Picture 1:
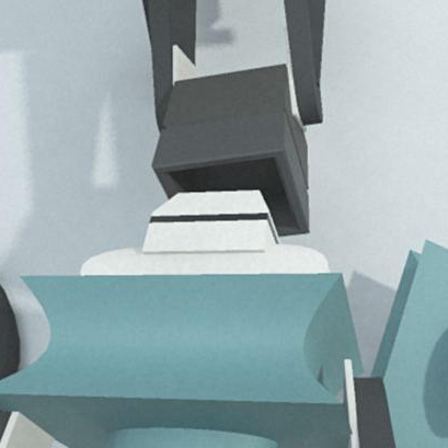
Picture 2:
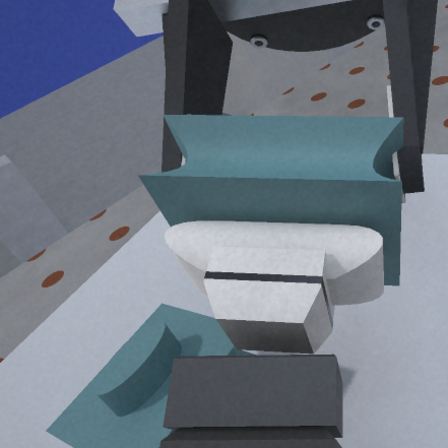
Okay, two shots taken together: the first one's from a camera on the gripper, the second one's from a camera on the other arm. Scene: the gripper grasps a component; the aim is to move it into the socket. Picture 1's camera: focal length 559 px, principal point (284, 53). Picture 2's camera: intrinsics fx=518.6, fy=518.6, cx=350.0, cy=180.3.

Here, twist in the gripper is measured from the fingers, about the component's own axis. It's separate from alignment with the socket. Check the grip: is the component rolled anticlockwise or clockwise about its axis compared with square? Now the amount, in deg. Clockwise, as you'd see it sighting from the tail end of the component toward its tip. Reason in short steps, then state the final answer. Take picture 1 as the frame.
Across its tip, its midline runs from (189, 215) to (267, 212)
Square in the fingers, that would run from (188, 212) to (267, 215)
So it's rolled about 7° anticlockwise
Final answer: anticlockwise, 7°
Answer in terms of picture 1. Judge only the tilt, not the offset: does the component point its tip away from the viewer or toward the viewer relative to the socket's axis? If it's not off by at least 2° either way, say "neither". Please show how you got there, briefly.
If it were straight, the component would be seen about 52° from end-on
It's seen about 61° from end-on
Its tail end leans 61 - 52 = 9° away from the viewer, so its tip points toward the viewer
Final answer: toward
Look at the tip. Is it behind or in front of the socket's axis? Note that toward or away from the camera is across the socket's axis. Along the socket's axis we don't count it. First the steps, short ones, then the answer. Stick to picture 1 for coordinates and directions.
Picture 1: tip at (228, 214), socket at (234, 202)
Picture 2: tip at (267, 337), socket at (268, 369)
Let g be the gap along the axis, d the offset away from picture 1's camera, and s the offset to the right in picture 1
s ≈ -0.9 mm
In picture 1 it looks 2.0 mm out along the axis: 0.78 g + 0.63 d = 2.0
In picture 2 it looks 5.1 mm out along the axis: 0.99 g - 0.15 d - 0.08 s = 5.1
Solving: g = 4.7 mm, d = -2.6 mm
Final answer: in front
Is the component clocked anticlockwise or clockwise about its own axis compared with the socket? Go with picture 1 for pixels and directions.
clockwise
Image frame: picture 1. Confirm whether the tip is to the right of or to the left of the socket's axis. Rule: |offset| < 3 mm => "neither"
neither
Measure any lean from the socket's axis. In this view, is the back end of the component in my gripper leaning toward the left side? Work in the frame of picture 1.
Yes
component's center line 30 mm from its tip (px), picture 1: (197, 409)
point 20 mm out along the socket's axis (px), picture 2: (276, 257)
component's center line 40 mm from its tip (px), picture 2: (300, 154)
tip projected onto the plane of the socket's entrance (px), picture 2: (265, 366)
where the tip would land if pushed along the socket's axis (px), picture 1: (230, 193)
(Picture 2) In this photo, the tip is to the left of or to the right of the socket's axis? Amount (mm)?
left, 0.5 mm
